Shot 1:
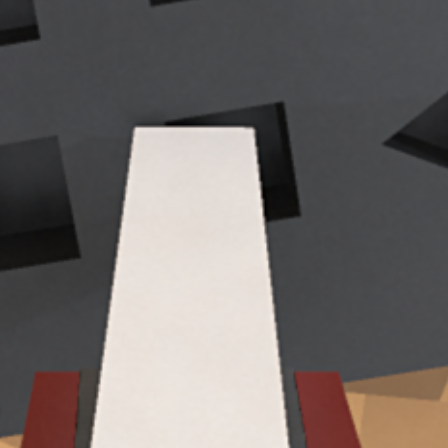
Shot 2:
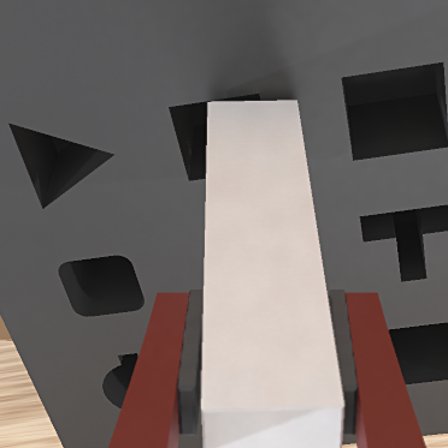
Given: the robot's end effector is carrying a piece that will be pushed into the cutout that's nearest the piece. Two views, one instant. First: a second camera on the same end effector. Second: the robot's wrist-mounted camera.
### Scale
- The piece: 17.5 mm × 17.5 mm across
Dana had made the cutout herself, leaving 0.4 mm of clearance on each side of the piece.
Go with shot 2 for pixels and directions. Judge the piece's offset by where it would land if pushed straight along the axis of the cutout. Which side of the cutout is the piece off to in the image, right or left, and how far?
Right, 6 mm

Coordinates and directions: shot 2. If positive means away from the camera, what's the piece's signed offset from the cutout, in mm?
-2 mm

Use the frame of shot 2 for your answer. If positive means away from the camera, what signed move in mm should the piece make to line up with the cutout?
+2 mm

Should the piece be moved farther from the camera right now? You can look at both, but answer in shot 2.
Yes

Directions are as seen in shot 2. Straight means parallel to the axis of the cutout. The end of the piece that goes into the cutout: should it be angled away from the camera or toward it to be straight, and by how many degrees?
Toward the camera, 8°

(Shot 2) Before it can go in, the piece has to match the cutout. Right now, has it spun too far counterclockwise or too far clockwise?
clockwise

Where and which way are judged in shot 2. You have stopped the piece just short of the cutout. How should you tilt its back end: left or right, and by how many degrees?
Left, 2°

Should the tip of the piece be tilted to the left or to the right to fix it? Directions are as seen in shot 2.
The tip should be tilted to the right.

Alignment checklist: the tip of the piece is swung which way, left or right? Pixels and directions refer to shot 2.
left
